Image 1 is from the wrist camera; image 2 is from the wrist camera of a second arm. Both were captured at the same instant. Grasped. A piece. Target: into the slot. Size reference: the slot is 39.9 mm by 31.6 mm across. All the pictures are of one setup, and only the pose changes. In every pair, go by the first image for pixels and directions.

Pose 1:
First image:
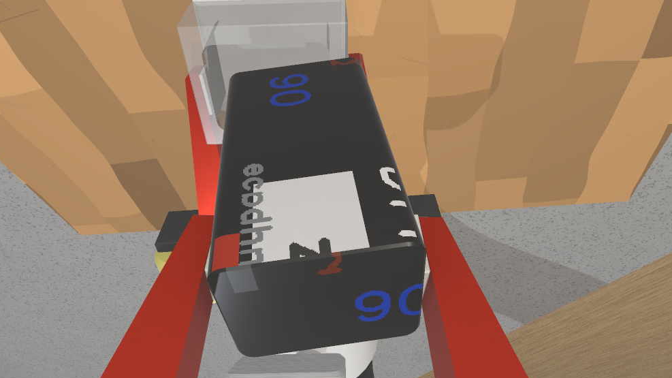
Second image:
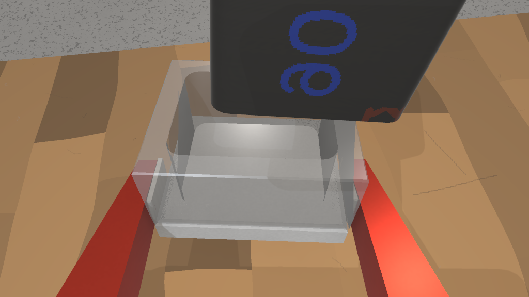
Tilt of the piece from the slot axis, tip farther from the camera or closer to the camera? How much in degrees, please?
1° farther
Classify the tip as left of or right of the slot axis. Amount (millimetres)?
10.6 mm right
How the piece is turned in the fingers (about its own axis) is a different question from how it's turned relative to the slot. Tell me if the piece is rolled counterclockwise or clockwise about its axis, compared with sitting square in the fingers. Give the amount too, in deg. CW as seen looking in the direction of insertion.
6° counterclockwise
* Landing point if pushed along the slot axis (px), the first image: [302, 90]
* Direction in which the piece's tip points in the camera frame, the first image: [-0.11, -0.68, 0.72]
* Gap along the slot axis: 12.3 mm

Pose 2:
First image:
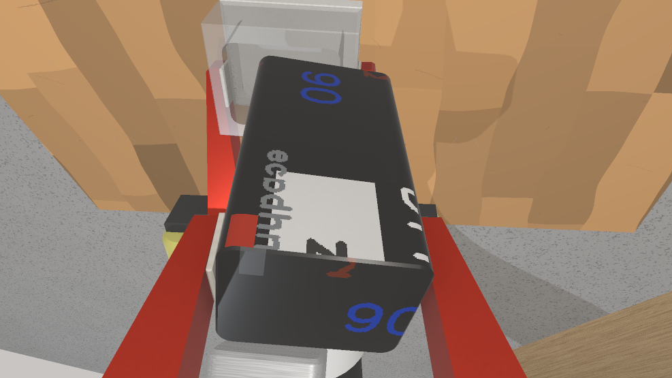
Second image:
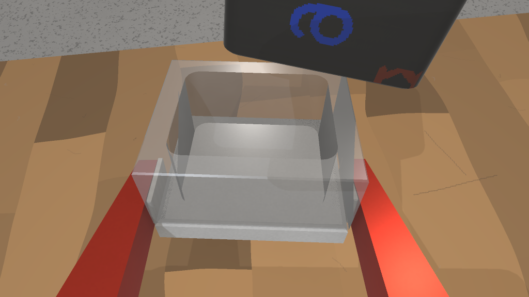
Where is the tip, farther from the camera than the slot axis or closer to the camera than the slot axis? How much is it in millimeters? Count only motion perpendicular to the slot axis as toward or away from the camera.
8.4 mm closer
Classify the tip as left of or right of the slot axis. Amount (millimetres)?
13.5 mm right
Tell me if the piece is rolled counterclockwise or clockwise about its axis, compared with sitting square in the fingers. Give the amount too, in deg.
8° clockwise
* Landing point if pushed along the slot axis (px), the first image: [325, 80]
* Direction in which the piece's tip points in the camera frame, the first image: [-0.01, -0.69, 0.73]
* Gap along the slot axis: 19.3 mm

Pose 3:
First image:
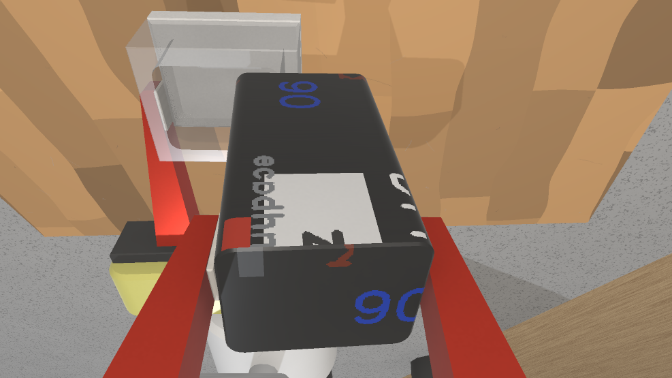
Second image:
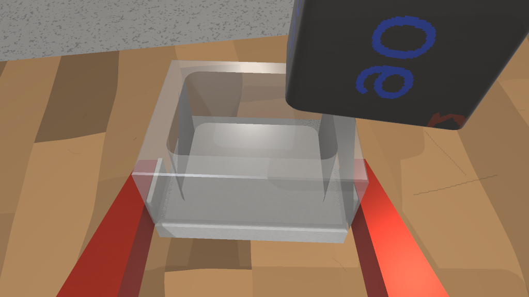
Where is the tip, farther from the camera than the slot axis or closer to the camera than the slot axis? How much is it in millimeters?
8.8 mm closer
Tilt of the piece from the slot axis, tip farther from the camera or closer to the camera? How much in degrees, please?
5° farther
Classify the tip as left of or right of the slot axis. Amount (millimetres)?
25.6 mm right
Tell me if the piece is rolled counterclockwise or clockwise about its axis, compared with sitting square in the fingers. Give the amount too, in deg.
2° clockwise
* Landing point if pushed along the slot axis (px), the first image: [302, 105]
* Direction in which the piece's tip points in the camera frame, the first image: [-0.10, -0.64, 0.76]
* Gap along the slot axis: 8.1 mm

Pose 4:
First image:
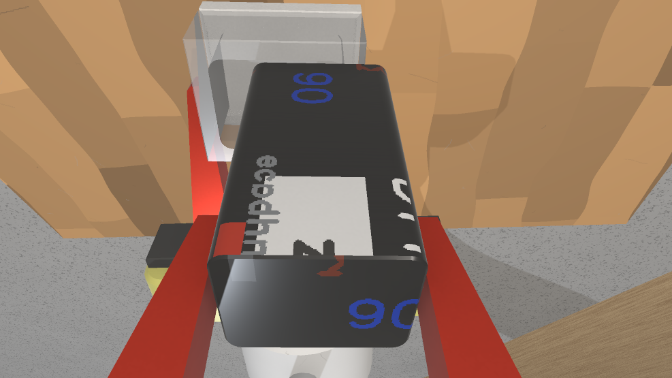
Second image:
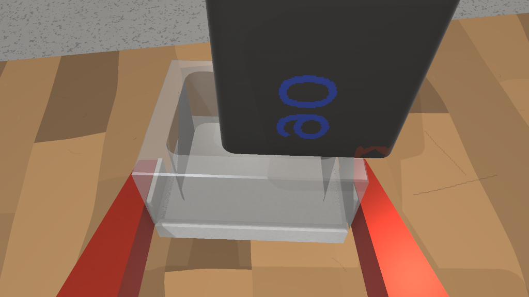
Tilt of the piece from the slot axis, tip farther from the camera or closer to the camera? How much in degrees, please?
0°
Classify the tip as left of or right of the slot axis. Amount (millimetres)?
12.5 mm right
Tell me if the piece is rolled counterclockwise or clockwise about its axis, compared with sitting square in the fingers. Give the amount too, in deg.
0°
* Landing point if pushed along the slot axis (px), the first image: [319, 109]
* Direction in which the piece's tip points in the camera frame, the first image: [-0.01, -0.69, 0.73]
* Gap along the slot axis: 0.2 mm

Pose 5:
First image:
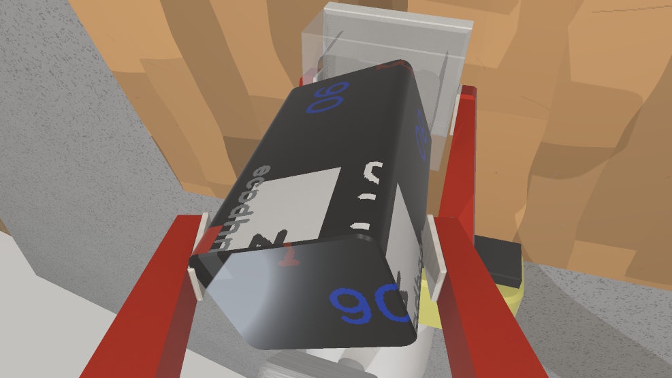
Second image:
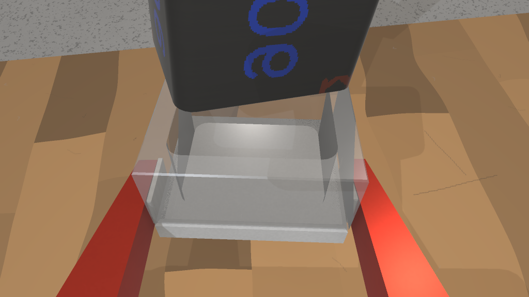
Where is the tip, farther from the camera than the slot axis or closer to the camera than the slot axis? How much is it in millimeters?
2.1 mm closer
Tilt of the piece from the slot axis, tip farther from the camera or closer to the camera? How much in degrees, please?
4° farther
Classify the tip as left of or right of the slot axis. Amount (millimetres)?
2.1 mm left
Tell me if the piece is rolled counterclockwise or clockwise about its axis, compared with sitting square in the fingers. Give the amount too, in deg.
22° counterclockwise
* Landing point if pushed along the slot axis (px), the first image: [370, 99]
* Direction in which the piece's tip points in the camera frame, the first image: [0.21, -0.63, 0.74]
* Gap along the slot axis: 12.7 mm
